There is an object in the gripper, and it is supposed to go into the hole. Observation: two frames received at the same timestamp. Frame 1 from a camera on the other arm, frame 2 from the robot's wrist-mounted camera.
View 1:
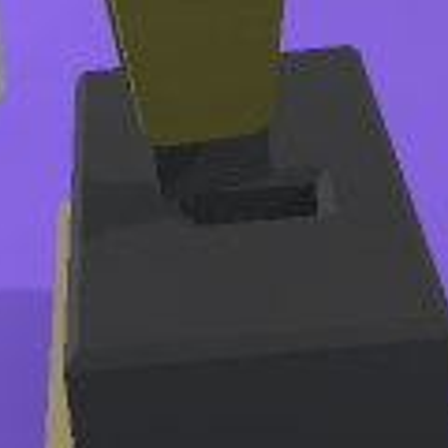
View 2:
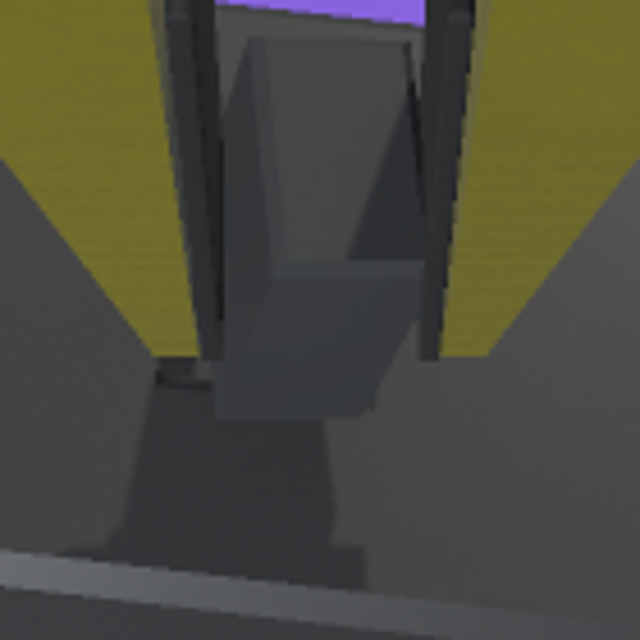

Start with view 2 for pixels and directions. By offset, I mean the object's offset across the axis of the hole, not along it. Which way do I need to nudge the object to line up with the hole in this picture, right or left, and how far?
Right, 1 mm
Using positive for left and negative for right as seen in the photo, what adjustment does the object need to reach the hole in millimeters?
-1 mm
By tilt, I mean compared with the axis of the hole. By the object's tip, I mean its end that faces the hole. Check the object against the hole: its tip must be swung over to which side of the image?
Right
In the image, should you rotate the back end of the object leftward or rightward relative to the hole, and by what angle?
Leftward, 12°
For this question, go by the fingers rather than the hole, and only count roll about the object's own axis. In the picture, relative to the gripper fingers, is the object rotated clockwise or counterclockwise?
It's rotated counterclockwise.
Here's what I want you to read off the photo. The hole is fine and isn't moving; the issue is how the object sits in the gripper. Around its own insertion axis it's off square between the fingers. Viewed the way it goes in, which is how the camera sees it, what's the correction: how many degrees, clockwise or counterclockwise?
6 degrees clockwise
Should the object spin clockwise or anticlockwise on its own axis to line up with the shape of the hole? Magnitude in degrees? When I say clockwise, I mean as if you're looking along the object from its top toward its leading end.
clockwise, 13°
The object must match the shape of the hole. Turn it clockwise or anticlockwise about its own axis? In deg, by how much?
clockwise, 13°
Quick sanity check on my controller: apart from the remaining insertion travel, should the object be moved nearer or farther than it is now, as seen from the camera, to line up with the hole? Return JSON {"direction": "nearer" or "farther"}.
{"direction": "farther"}
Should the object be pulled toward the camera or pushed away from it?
pushed
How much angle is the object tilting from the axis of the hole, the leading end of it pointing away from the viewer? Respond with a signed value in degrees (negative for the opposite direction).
2
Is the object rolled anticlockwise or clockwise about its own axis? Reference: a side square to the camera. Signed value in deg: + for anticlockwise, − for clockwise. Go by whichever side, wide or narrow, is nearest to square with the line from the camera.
27
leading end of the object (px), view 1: [205, 172]
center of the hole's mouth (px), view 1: [255, 195]
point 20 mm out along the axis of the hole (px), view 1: [244, 46]
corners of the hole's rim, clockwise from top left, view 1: [190, 183], [314, 171], [324, 208], [194, 221]
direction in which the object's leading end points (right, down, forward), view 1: [0.10, 0.77, 0.63]
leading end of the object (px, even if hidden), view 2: [275, 317]
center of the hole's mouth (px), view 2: [283, 261]
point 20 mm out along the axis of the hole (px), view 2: [278, 86]
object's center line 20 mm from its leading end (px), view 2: [343, 157]
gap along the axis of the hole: 4 mm
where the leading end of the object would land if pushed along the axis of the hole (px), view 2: [276, 347]
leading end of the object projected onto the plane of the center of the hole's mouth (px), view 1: [208, 201]
